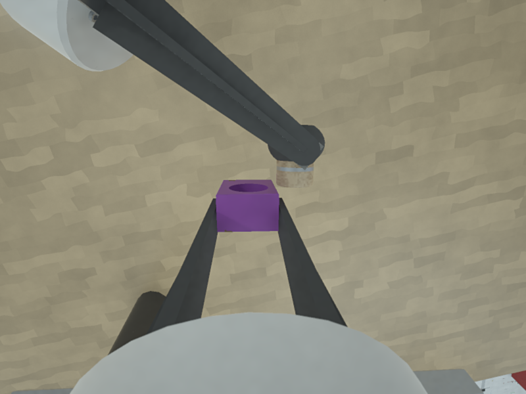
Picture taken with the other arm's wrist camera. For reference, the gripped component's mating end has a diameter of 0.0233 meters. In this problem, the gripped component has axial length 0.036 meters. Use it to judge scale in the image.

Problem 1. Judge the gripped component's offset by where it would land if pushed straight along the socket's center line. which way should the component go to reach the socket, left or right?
left
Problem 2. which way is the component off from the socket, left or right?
right
